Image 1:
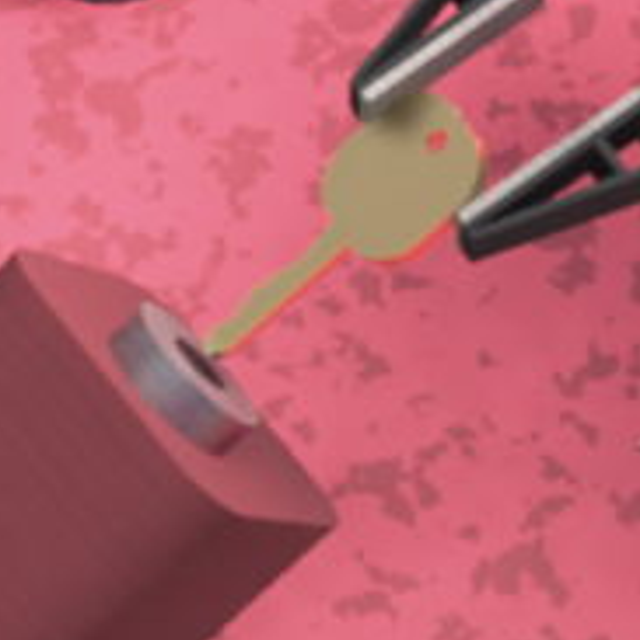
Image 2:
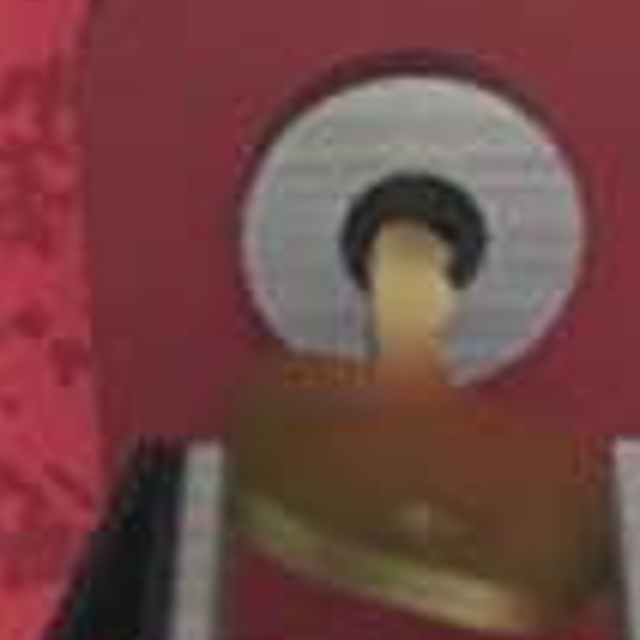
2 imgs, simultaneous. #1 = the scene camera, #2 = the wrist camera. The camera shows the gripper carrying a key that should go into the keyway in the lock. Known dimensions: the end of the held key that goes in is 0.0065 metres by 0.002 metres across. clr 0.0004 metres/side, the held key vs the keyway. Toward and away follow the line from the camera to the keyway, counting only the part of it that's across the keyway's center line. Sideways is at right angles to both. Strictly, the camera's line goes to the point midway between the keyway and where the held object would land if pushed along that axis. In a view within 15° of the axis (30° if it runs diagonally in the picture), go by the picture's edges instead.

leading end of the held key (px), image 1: [208, 352]
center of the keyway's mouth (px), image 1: [200, 363]
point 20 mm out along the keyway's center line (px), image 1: [286, 280]
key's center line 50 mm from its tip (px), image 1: [441, 145]
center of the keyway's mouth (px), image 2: [413, 240]
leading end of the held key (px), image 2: [414, 235]
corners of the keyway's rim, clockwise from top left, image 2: [370, 227], [456, 224], [456, 254], [370, 257]
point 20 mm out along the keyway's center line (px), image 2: [428, 342]
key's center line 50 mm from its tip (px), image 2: [417, 544]
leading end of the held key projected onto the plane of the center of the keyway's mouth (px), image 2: [412, 223]
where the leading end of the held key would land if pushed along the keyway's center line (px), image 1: [197, 363]
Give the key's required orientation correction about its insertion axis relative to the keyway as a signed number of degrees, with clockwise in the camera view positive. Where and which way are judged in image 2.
-19°
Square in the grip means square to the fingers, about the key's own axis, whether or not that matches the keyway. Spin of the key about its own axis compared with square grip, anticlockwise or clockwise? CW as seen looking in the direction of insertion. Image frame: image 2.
clockwise
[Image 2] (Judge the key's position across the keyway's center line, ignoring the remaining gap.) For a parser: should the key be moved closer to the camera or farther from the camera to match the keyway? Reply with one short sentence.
It should be moved farther from the camera.
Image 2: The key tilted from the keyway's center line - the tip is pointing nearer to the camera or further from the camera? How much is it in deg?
further, 1°
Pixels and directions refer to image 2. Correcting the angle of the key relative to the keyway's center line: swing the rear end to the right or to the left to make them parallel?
right
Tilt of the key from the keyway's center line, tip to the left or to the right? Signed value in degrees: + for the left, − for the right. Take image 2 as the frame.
-3
